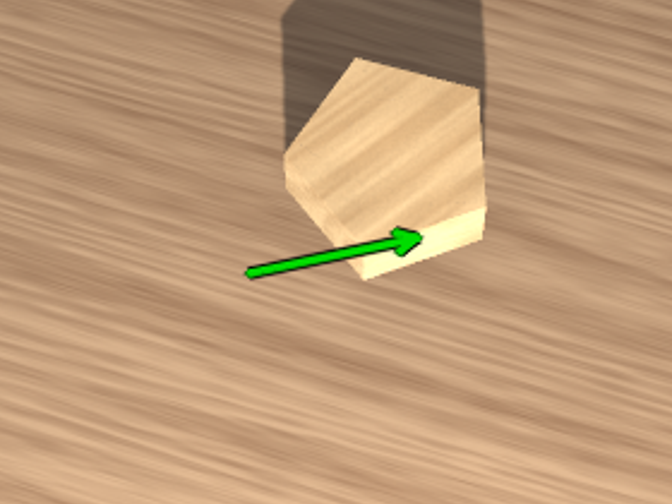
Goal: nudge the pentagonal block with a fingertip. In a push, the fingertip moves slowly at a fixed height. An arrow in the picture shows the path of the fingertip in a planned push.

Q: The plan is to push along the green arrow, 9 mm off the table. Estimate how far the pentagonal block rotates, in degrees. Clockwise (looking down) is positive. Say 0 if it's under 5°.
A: -42
